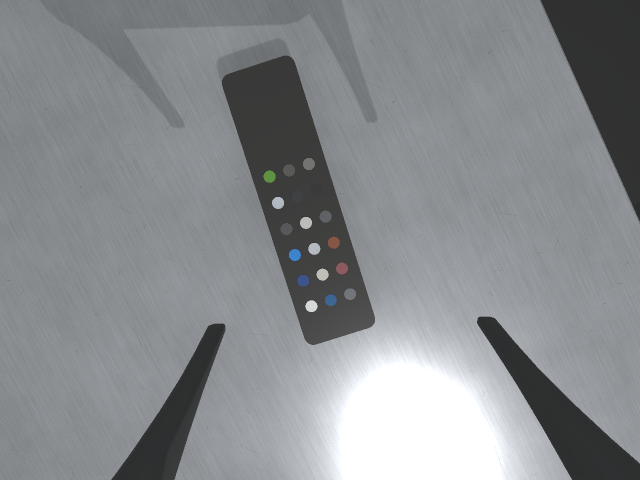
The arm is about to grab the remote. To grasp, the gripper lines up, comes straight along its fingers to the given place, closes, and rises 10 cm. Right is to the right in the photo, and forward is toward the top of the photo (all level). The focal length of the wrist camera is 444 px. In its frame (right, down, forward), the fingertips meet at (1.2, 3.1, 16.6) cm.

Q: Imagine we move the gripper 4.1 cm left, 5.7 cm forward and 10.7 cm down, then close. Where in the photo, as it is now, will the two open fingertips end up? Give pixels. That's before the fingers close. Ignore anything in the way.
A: (195, 188) and (350, 184)

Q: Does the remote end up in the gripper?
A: Yes

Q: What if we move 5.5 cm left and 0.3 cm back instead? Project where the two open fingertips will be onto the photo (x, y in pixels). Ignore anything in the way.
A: (79, 334) and (329, 327)

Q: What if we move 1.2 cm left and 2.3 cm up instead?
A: (172, 346) and (465, 338)

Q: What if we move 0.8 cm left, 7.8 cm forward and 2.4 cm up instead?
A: (179, 98) and (483, 89)

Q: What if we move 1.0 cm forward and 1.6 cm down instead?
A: (233, 292) and (463, 286)

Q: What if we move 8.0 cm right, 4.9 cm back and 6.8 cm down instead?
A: (403, 384) and (580, 379)

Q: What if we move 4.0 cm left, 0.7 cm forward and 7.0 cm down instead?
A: (177, 279) and (354, 274)
